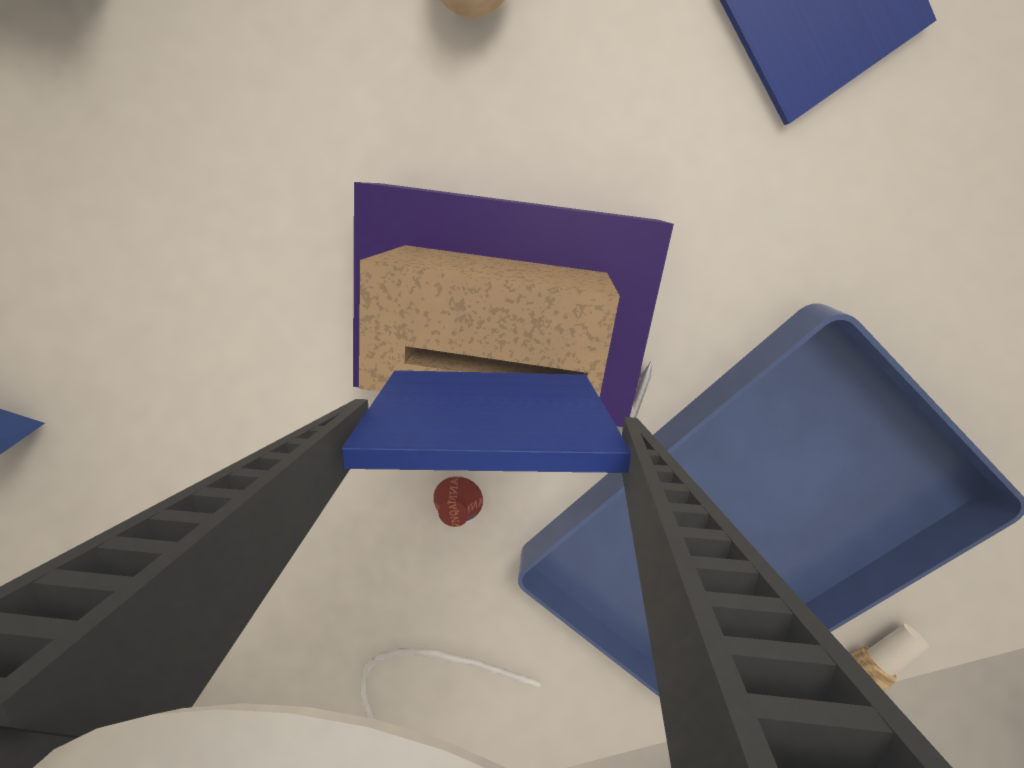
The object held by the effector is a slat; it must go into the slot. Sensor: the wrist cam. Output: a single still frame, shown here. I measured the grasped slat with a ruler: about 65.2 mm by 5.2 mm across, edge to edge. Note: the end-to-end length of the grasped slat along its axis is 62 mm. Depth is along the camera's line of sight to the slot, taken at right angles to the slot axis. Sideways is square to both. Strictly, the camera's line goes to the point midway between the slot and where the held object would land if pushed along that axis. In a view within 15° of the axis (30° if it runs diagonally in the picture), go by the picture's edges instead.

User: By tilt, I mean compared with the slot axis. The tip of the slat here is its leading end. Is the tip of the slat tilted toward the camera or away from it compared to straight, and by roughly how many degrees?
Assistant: Away from the camera, 5°

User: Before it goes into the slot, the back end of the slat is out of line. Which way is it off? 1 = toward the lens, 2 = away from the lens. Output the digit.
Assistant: 1

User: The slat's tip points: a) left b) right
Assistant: a

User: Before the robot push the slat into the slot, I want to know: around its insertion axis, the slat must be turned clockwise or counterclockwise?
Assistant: Clockwise

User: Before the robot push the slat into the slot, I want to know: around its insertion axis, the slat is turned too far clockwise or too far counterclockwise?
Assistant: Too far counterclockwise
